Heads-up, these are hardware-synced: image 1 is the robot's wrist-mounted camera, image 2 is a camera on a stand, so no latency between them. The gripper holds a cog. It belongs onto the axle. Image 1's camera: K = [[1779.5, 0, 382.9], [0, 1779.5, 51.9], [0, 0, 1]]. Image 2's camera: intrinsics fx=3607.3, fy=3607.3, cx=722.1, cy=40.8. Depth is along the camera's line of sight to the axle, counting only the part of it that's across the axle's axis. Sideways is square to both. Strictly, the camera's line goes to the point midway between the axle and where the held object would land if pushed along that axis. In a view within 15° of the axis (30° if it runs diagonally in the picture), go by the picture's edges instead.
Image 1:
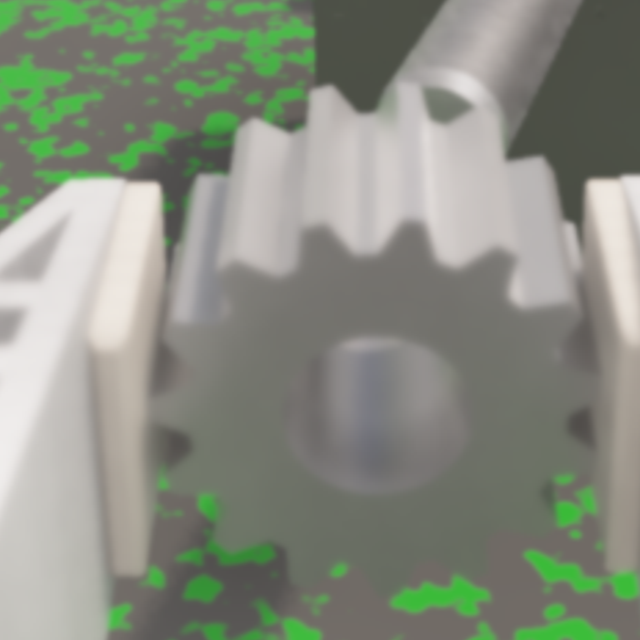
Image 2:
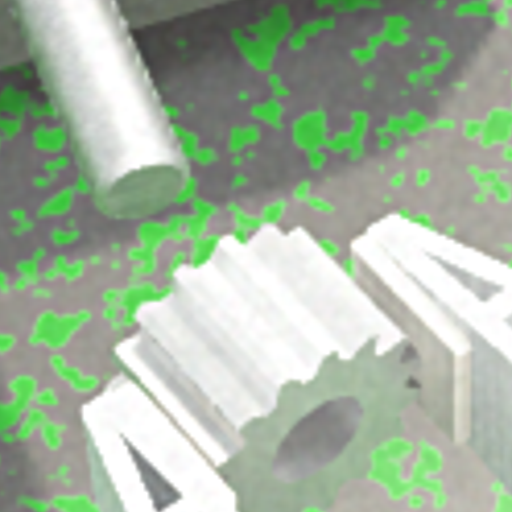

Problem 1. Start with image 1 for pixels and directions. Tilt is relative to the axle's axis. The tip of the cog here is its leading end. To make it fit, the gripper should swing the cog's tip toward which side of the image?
Right

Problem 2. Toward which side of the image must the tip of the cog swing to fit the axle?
Right

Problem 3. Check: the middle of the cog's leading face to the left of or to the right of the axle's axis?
right

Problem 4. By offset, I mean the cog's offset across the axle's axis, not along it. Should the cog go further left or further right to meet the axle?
left

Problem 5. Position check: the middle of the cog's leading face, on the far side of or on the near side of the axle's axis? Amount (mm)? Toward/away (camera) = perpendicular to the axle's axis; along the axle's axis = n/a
0.4 mm to the near side

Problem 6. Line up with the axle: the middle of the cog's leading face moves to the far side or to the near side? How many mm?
0.4 mm to the far side
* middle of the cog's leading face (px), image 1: (376, 261)
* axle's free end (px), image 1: (437, 136)
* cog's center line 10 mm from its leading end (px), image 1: (377, 359)
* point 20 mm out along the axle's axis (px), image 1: (350, 284)
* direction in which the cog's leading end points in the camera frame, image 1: [-0.01, -0.42, 0.91]
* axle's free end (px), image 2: (144, 191)
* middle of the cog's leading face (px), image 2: (214, 327)
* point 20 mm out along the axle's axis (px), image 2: (217, 354)
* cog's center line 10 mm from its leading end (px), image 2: (282, 400)
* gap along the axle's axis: 17.1 mm
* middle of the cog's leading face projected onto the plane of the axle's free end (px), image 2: (152, 188)
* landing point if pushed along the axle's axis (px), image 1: (447, 137)
